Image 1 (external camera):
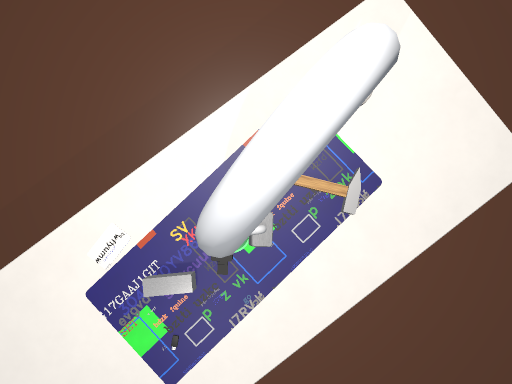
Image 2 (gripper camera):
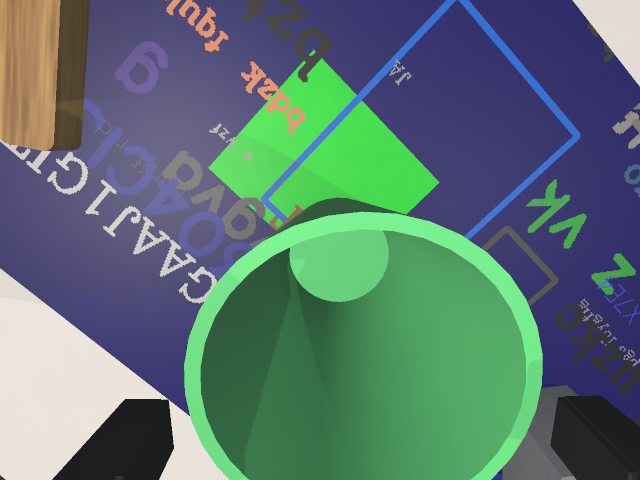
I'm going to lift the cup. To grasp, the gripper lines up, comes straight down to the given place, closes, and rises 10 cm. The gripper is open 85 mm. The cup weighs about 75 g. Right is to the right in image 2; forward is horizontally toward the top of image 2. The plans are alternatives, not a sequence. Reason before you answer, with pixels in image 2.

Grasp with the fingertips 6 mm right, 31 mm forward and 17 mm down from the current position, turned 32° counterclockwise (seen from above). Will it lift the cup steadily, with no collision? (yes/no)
Open fingertips: [239, 348] and [540, 173]
Their height above the table: 91 mm
Way in: a finger hits the cup at [201, 371].
Answer: no

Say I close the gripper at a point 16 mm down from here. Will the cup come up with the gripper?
Open fingertips: [194, 381] and [517, 379]
Their height above the table: 92 mm
Way in: clear.
The fingers overlap it by 16 mm from their tips.
Width at the pads: 76 mm
Once gripped, the pads press on it head-on.
Weight: about 75 g
Center of mass: [345, 292], 9 mm horizontally from the middle of where it's gripped
The pads can hold that.
Answer: Yes.

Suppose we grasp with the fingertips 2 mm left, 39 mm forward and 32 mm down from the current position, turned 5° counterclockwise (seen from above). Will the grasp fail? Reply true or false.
Open fingertips: [194, 237] and [497, 209]
Their height above the table: 76 mm
Way in: clear.
The fingers overlap it by 32 mm from their tips.
They meet a corner or a slope.
That's too steep for friction to hold.
Answer: true

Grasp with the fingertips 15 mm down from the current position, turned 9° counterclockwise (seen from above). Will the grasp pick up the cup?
Open fingertips: [198, 405] and [521, 360]
Their height above the table: 93 mm
Way in: clear.
The fingers overlap it by 16 mm from their tips.
Width at the pads: 76 mm
Once gripped, the pads press on it about 10° from head-on.
Weight: about 75 g
Center of mass: [345, 292], 9 mm horizontally from the middle of where it's gripped
The pads can hold that.
Answer: Yes.

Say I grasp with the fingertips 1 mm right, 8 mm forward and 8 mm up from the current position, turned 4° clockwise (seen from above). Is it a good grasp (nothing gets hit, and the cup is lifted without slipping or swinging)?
Open fingertips: [157, 402] and [582, 426]
Their height above the table: 116 mm
Way in: clear.
Between the pads: nothing. They close 7 mm short of it.
Answer: No.

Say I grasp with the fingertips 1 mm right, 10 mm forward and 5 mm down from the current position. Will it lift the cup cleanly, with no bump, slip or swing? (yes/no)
Open fingertips: [178, 368] and [549, 368]
Their height above the table: 103 mm
Way in: clear.
The fingers overlap it by 5 mm from their tips.
Width at the pads: 75 mm
Once gripped, the pads press on it head-on.
Weight: about 75 g
Center of mass: [345, 292], 3 mm horizontally from the middle of where it's gripped
The pads can hold that.
Answer: yes
